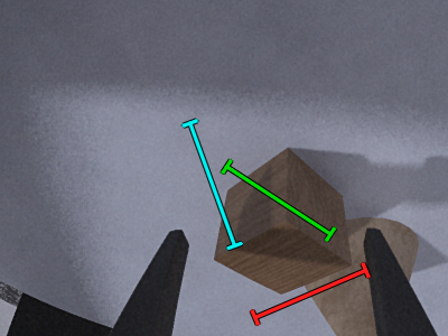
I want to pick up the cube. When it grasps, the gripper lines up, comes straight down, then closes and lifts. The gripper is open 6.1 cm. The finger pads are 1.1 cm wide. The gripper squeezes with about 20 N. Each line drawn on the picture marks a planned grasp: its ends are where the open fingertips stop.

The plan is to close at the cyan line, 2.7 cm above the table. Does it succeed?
No.
